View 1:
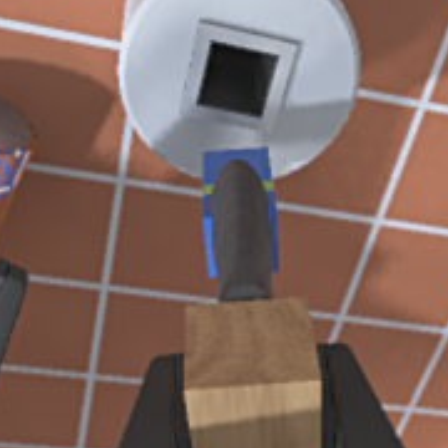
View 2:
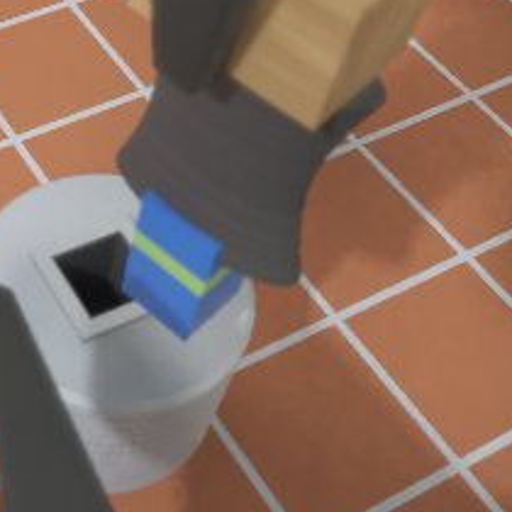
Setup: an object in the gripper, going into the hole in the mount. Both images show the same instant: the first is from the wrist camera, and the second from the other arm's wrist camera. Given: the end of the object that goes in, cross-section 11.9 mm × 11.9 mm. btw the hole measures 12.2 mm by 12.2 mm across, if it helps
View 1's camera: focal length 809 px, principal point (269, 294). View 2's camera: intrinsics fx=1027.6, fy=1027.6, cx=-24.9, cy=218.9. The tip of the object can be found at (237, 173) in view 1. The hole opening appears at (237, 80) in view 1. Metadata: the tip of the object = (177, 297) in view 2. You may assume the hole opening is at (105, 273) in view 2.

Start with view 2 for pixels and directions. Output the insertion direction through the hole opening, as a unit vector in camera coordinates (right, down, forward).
[-0.03, 0.61, 0.79]

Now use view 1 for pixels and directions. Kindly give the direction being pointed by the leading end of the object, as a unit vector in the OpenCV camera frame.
[-0.07, -0.63, 0.78]

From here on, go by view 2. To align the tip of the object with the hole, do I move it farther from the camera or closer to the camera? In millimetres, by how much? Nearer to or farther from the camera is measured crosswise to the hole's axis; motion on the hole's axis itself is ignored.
8.0 mm farther

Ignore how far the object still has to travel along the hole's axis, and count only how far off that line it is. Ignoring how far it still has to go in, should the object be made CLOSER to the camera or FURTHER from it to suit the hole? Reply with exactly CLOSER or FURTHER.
FURTHER

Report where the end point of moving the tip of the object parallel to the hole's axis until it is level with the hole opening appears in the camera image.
(165, 334)

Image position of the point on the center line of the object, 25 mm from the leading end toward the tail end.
(211, 191)

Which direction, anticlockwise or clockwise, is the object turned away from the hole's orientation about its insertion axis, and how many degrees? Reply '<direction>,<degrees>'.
anticlockwise,17

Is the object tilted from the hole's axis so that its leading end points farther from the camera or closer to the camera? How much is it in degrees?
1° farther

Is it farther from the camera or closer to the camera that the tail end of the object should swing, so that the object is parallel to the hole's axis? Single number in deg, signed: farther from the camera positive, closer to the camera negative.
1

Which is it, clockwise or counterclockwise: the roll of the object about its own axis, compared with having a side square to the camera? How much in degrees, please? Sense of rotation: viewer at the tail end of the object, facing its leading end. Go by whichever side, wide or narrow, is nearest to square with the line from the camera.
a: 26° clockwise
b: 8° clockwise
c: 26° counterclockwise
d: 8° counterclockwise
a

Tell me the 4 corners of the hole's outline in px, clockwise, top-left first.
(54, 257), (119, 232), (158, 288), (91, 316)

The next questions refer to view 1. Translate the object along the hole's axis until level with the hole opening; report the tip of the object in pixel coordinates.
(233, 146)

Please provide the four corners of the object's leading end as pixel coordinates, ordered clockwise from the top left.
(207, 151), (263, 147), (265, 194), (212, 198)

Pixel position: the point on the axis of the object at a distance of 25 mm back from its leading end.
(242, 250)

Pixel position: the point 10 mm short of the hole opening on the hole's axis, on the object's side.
(240, 103)

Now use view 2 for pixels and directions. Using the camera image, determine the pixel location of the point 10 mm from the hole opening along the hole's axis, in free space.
(114, 236)
